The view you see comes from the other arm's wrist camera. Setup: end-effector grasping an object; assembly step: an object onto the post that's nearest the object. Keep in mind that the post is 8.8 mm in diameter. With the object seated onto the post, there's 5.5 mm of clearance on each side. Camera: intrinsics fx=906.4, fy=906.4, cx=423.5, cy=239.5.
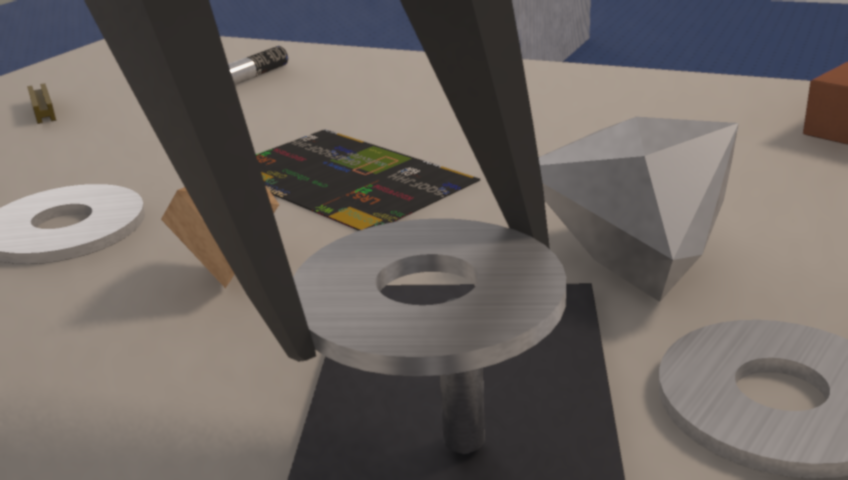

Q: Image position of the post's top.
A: (458, 304)
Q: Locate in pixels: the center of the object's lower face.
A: (428, 296)
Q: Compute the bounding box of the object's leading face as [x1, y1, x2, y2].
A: [292, 235, 565, 376]
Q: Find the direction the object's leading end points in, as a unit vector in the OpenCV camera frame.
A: [0.06, 0.89, 0.45]
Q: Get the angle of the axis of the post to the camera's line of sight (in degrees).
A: 59 degrees
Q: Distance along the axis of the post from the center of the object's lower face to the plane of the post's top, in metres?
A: 0.0014 m
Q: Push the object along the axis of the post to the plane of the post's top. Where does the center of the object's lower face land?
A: (428, 303)
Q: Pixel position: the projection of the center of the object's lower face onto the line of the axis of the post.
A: (457, 298)
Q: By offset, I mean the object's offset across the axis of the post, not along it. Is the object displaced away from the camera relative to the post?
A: Yes
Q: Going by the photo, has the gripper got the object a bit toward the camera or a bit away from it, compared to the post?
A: A bit away from the camera, 1.1 mm.
